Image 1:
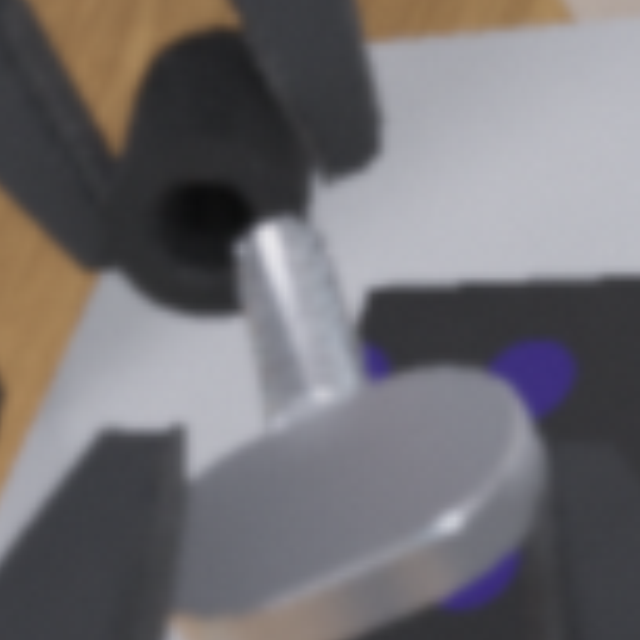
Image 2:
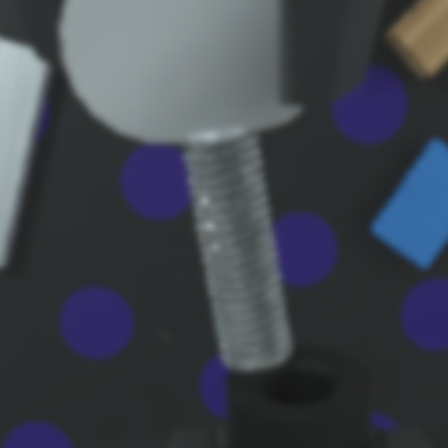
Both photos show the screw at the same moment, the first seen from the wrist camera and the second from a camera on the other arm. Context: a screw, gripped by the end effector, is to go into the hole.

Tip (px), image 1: [284, 262]
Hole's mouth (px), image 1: [206, 231]
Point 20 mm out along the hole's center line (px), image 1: [189, 331]
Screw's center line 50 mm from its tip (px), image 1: [351, 553]
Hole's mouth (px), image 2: [298, 381]
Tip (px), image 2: [257, 355]
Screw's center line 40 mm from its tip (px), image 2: [207, 69]
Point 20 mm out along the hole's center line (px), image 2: [298, 247]
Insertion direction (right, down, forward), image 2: [0.00, 0.83, 0.56]
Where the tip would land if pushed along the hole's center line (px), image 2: [257, 360]
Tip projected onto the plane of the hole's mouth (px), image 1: [285, 258]
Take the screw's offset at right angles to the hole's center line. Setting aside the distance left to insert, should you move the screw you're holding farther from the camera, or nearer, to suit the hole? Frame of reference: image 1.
Nearer
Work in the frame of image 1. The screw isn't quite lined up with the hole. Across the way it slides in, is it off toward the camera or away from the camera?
away
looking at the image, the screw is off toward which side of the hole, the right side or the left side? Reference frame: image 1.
the right side
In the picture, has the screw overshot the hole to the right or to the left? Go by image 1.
It has overshot to the right.
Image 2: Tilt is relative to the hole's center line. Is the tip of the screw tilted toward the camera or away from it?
toward
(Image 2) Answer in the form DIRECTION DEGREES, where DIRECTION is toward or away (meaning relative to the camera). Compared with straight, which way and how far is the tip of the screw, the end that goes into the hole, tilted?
toward 4
